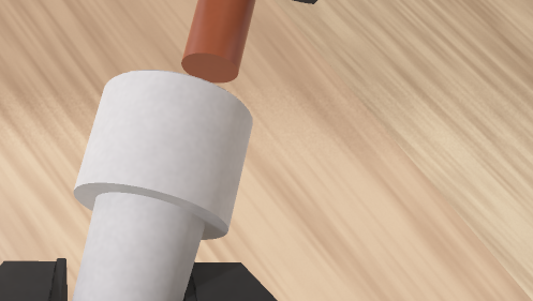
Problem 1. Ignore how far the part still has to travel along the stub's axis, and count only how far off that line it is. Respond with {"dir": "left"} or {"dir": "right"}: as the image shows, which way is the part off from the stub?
{"dir": "left"}
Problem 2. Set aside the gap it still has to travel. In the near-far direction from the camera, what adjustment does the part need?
Move it farther from the camera.
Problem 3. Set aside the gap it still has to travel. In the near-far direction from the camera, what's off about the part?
It's too near the camera.
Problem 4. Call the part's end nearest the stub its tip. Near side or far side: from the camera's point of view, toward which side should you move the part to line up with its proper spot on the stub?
Far side
